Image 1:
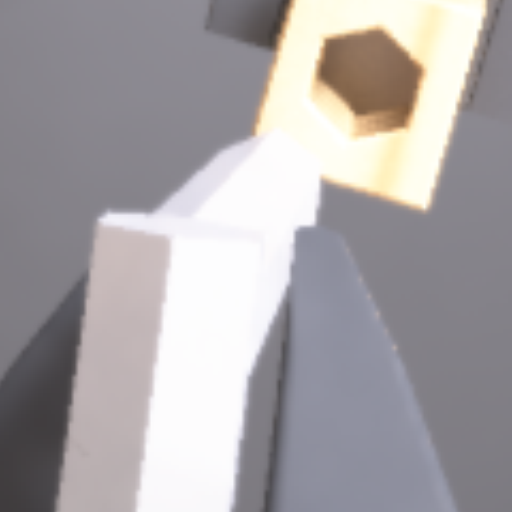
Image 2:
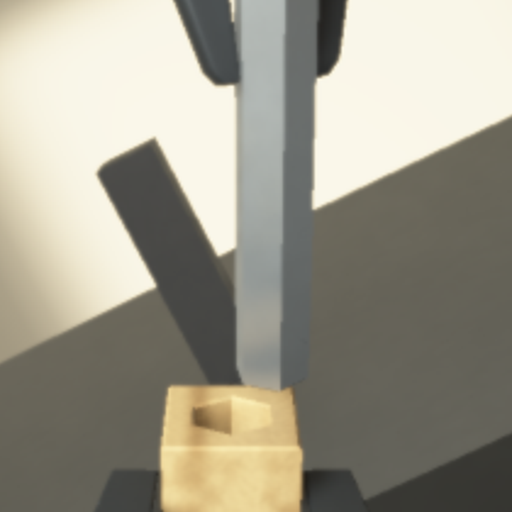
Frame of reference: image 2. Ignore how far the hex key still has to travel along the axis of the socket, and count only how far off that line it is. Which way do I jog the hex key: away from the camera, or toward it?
toward
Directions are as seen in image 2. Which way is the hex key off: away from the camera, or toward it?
away
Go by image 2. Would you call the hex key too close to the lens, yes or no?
No
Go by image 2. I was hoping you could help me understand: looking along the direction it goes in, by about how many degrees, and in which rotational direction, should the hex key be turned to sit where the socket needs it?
9.6° clockwise
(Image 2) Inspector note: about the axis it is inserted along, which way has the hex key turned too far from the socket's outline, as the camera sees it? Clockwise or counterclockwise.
counterclockwise
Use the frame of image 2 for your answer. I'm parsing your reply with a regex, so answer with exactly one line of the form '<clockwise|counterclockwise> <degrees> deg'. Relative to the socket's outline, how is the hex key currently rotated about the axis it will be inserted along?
counterclockwise 9.6 deg
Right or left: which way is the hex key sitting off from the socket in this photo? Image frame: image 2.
right
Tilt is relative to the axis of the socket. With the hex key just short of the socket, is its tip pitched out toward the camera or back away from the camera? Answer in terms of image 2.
Back away from the camera
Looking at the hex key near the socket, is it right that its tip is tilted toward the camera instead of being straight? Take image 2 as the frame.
No
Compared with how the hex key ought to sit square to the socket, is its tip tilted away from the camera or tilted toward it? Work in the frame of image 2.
Away from the camera
